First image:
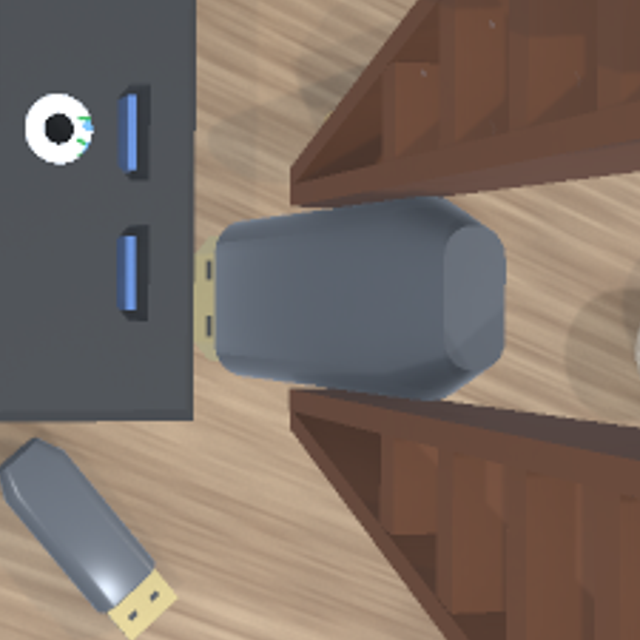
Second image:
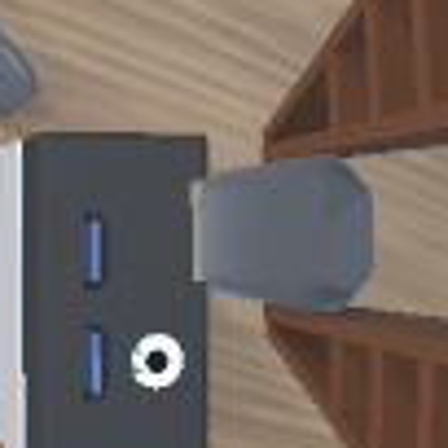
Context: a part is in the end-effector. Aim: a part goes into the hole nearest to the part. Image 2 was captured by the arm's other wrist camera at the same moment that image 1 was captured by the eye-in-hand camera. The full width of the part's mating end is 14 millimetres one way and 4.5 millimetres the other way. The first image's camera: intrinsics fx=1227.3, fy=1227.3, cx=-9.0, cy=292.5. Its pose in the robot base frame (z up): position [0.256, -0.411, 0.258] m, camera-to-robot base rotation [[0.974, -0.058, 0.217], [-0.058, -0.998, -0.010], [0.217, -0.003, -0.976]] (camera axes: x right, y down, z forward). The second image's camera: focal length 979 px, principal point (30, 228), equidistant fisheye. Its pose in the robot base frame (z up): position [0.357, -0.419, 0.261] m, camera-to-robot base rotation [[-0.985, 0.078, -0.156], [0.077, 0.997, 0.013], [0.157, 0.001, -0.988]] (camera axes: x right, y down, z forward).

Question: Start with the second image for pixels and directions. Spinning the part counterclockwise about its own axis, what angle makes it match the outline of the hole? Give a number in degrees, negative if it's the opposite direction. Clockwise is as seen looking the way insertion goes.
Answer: 0
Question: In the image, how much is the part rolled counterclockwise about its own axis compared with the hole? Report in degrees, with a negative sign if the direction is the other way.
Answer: 0
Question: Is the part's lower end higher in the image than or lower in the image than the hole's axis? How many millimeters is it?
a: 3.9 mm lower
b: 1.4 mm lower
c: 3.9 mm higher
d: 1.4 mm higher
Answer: c
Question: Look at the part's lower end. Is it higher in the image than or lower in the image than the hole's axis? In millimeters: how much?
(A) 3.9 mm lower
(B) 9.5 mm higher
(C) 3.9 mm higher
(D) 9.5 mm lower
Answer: C
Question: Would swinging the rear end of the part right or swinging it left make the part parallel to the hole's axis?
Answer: right
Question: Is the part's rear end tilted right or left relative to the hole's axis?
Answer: left
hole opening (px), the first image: (132, 272)
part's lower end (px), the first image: (211, 298)
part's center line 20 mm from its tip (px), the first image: (298, 298)
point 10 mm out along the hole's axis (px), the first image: (155, 271)
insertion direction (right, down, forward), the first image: [-0.22, 0.00, 0.98]
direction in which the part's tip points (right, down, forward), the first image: [-0.25, 0.00, 0.97]
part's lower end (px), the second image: (206, 230)
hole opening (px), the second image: (96, 251)
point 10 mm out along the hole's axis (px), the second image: (109, 252)
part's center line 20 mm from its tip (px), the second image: (254, 231)
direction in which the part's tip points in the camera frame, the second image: [-0.12, 0.00, 0.99]
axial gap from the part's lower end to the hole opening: 44.9 mm
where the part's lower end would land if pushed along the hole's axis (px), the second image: (128, 230)
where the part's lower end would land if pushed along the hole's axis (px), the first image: (93, 298)
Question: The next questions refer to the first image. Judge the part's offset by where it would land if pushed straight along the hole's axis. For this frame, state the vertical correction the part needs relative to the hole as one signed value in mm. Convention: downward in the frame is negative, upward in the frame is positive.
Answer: +3.6 mm
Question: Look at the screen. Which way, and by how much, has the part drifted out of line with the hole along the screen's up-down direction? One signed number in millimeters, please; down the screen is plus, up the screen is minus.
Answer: +3.6 mm
